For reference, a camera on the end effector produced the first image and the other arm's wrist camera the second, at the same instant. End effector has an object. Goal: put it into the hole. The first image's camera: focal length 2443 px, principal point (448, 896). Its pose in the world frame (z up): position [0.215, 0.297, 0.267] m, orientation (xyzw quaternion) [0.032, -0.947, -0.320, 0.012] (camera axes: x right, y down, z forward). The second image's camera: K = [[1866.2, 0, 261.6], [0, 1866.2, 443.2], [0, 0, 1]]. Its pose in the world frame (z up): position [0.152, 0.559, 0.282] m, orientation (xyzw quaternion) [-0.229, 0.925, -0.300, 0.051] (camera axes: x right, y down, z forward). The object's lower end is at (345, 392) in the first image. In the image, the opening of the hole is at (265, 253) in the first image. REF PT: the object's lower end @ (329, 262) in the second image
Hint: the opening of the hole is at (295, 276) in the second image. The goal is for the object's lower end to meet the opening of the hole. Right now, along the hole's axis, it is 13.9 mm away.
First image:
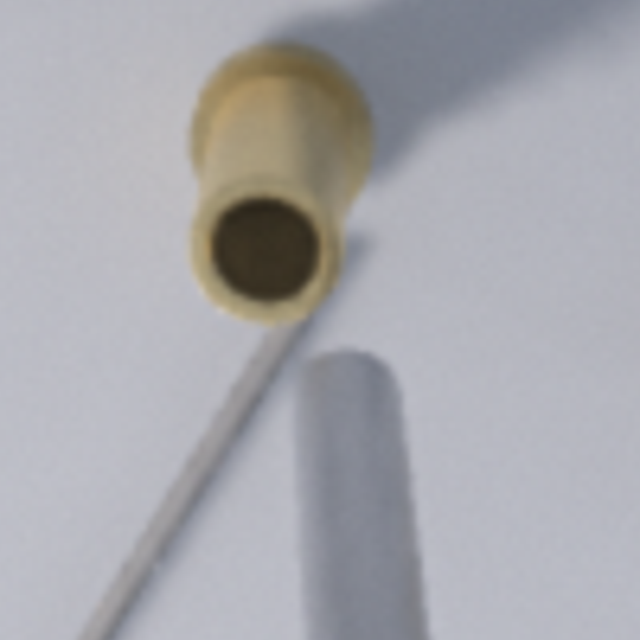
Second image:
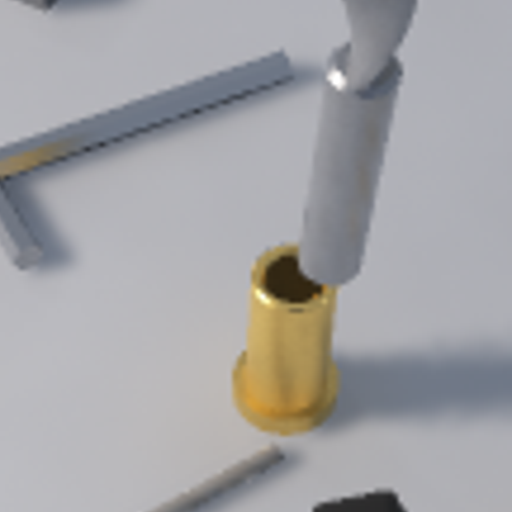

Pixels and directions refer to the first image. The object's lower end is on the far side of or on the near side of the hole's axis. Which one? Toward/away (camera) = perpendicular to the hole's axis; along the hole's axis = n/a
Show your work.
The first image: leading end at (345, 392), hole at (265, 253)
The second image: leading end at (329, 262), hole at (295, 276)
Let g be the gap along the axis, d the offset away from the first image's camera, and s the offset to the right in the first image
s ≈ 8.1 mm
In the first image it looks 10.2 mm out along the axis: 0.39 g + 0.92 d - 0.04 s = 10.2
In the second image it looks 2.5 mm out along the axis: 0.65 g - 0.68 d - 0.33 s = 2.5
Solving: g = 13.8 mm, d = 5.6 mm
So: Far side
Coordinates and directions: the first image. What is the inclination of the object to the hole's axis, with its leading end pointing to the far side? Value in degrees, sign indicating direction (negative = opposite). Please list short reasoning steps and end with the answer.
If it were straight, the object would be seen about 26° from end-on
It's seen about 32° from end-on
Its rear end leans 32 - 26 = 6° to the far side, so its leading end points to the near side
So: -6
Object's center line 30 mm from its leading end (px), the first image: (363, 603)
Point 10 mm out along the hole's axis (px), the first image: (259, 300)
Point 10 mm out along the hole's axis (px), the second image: (299, 233)
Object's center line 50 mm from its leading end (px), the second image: (370, 36)
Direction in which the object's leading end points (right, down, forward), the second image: [-0.07, 0.47, 0.88]
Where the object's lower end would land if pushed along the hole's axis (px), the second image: (322, 321)
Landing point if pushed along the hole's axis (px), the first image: (350, 324)
